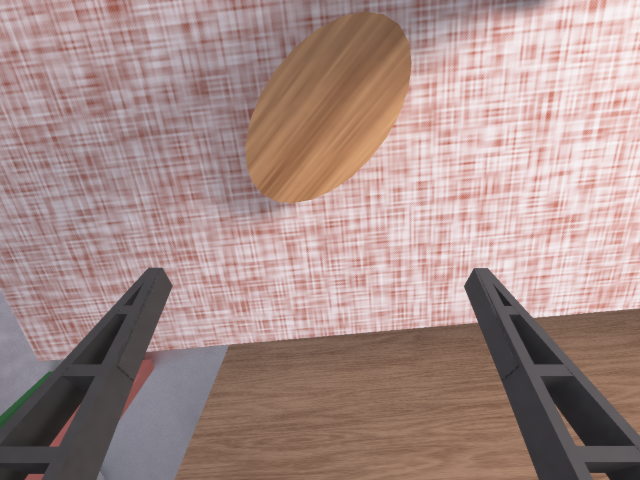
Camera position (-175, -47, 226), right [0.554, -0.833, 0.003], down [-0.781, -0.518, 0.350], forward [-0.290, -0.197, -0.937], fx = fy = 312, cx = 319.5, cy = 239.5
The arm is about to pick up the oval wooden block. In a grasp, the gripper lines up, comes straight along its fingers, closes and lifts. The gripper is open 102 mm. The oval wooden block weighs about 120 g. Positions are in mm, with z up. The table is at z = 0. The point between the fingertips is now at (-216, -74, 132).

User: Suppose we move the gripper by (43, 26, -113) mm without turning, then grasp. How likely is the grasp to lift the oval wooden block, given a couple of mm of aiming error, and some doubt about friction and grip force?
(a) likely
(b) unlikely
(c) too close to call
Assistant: c

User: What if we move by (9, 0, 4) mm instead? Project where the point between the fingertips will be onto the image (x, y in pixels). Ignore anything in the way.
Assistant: (333, 261)

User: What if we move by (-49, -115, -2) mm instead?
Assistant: (466, 476)
